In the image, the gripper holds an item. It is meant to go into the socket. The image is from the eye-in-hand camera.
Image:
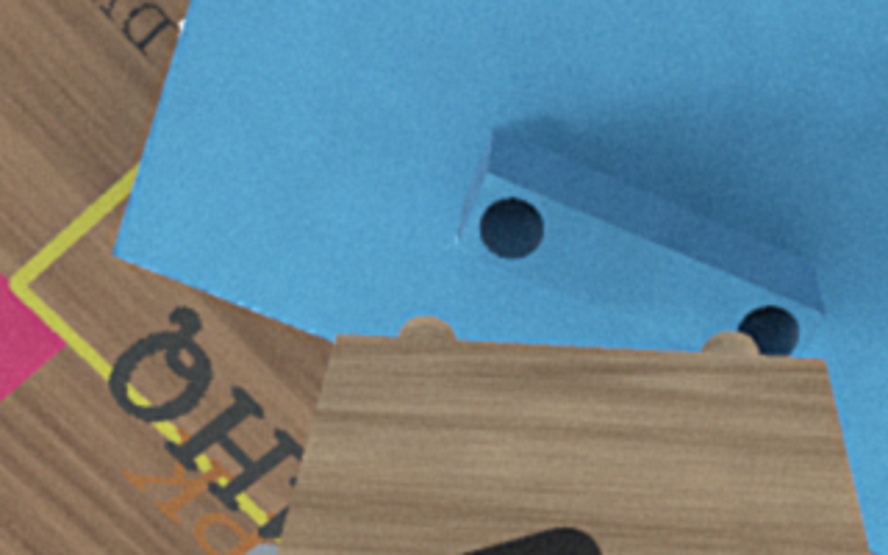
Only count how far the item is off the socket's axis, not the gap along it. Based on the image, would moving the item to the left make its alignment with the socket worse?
Yes

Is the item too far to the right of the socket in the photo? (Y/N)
N

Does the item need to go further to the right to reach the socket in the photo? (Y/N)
Y

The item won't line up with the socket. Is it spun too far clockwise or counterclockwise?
It's spun 21° too far counterclockwise.
